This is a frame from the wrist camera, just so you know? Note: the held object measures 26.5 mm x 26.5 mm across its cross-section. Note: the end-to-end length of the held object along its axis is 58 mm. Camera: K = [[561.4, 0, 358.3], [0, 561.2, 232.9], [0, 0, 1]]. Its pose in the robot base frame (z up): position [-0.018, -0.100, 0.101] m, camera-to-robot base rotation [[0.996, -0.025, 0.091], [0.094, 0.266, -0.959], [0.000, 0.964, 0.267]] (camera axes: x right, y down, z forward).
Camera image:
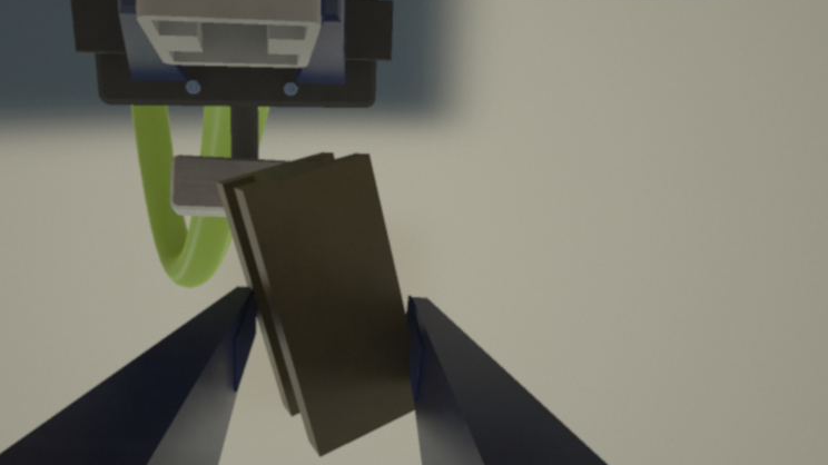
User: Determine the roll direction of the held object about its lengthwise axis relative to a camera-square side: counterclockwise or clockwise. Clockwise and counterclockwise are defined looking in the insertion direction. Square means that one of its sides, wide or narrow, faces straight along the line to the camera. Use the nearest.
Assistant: Clockwise

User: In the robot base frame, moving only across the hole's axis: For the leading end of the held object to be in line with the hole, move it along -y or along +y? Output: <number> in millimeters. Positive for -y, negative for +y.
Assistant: -0.7

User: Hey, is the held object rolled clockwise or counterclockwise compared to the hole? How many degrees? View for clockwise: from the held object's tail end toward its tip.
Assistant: Clockwise, 13°

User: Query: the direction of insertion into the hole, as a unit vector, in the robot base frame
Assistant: [0.00, -0.23, -0.97]

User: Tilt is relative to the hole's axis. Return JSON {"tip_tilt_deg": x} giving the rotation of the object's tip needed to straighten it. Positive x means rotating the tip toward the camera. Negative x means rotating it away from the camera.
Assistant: {"tip_tilt_deg": -11}

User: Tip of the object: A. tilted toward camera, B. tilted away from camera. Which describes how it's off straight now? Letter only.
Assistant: A

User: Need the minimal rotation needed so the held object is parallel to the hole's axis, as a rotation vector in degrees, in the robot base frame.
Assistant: [-11, -13, 3]

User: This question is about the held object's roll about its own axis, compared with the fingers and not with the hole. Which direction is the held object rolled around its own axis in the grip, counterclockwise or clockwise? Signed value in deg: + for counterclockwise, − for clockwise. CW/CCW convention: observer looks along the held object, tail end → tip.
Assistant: -24

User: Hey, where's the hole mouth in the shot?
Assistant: (234, 45)

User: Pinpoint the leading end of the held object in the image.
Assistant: (288, 168)

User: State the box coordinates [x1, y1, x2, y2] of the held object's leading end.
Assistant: [218, 152, 363, 189]

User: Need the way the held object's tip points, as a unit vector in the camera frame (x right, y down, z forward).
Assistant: [-0.23, -0.94, -0.25]

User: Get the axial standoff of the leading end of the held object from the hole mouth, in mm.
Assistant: 25.5 mm

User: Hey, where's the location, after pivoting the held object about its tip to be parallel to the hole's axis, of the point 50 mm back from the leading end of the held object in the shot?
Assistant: (294, 401)

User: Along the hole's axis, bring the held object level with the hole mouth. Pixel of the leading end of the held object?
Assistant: (284, 46)

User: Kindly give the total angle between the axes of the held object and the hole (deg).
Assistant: 17°
